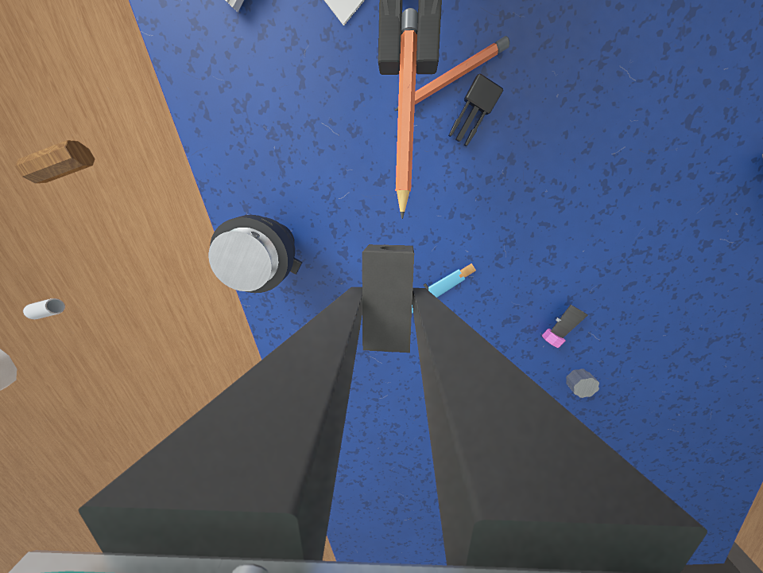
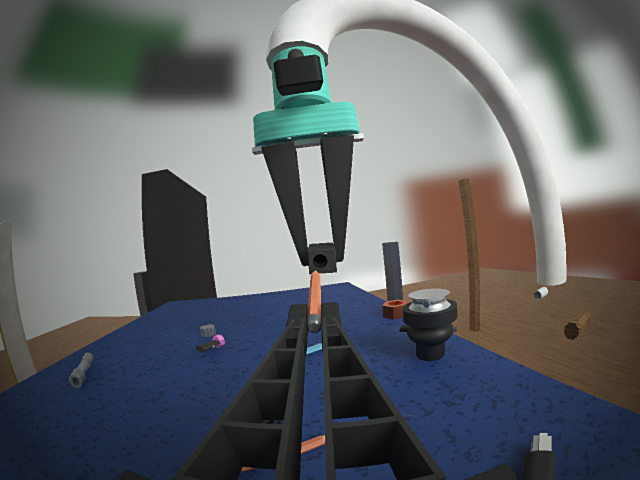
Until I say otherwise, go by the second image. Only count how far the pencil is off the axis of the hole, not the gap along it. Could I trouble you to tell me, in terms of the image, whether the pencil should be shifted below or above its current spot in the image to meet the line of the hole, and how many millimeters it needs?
Above, 5.2 mm
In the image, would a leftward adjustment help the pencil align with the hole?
No
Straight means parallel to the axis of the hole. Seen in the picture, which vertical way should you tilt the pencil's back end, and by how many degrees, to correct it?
Up, 6°
